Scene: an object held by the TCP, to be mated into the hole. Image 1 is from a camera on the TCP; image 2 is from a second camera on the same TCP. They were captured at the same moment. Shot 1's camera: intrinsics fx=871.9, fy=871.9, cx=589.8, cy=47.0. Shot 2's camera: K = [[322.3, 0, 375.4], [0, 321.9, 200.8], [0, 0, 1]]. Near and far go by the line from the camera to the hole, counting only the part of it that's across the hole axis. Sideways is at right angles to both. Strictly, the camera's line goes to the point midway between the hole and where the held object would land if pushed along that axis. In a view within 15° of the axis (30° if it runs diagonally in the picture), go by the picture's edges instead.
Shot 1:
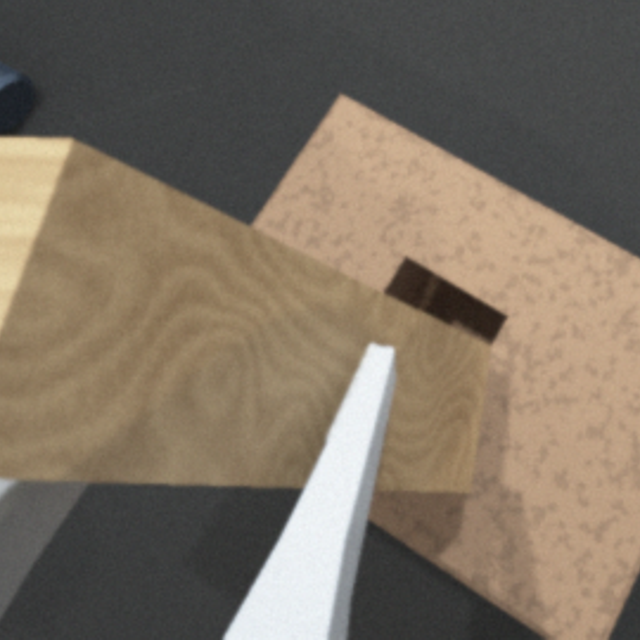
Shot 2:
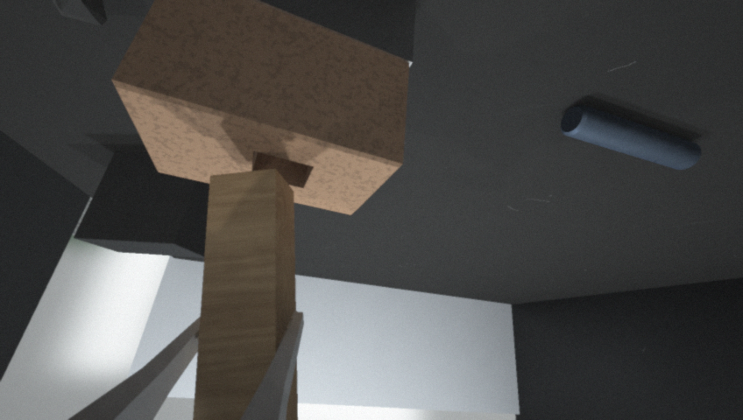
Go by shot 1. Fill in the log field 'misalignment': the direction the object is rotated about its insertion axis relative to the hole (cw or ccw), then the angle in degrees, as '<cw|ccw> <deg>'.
ccw 24
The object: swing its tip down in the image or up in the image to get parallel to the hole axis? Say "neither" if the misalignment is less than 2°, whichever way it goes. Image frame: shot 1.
up
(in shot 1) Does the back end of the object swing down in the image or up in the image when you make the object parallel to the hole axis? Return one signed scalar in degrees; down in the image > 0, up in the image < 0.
6
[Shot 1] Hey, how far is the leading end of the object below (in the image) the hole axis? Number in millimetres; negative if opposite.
11.8
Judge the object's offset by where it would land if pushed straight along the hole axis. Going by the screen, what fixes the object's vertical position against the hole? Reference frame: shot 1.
Bring it higher
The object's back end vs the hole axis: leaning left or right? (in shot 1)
left
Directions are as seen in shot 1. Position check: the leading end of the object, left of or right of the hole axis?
right
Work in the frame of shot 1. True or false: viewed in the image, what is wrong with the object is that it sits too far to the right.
True
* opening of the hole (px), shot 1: x=423, y=341
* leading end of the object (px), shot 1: x=418, y=411
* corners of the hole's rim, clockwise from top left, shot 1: x=405, y=255, x=508, y=316, x=442, y=434, x=337, y=367
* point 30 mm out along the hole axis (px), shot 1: x=381, y=332
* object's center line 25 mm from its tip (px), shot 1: x=353, y=395
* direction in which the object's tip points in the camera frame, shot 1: [0.21, 0.45, 0.87]
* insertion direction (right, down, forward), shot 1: [0.04, 0.36, 0.93]
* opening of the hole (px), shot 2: x=280, y=171
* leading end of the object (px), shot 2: x=255, y=184
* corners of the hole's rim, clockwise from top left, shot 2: x=253, y=150, x=313, y=166, x=303, y=188, x=251, y=175
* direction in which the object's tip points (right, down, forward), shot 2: [-0.10, -0.94, 0.32]
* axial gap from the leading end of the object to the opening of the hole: 12.2 mm
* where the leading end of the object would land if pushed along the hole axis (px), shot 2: x=262, y=156
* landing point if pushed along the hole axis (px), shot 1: x=433, y=409
